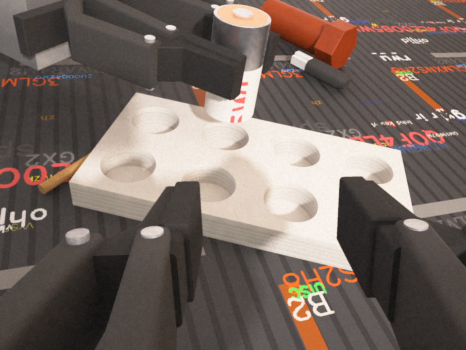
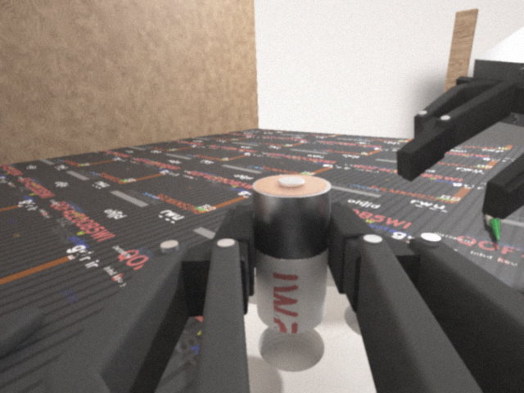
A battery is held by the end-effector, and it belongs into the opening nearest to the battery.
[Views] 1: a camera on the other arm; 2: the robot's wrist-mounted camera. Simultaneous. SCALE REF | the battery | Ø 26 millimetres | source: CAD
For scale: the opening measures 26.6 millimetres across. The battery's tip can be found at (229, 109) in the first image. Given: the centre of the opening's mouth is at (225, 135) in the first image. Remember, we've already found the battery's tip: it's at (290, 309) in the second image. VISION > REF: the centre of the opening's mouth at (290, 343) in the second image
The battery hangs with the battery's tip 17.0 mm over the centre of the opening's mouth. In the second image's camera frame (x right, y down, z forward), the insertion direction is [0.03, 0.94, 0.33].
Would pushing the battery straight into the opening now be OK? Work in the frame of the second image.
Yes. It's lined up and straight, so slide it straight in.
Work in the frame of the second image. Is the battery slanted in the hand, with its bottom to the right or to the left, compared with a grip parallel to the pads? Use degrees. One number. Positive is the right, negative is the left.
0
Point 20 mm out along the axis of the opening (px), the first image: (230, 104)
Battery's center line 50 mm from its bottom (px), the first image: (242, 14)
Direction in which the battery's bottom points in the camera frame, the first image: [-0.13, 0.74, 0.66]
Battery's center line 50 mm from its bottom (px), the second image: (291, 183)
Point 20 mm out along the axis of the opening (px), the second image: (290, 302)
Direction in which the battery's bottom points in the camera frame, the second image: [0.03, 0.94, 0.33]
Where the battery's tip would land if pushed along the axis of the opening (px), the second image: (290, 344)
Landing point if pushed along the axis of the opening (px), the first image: (225, 135)
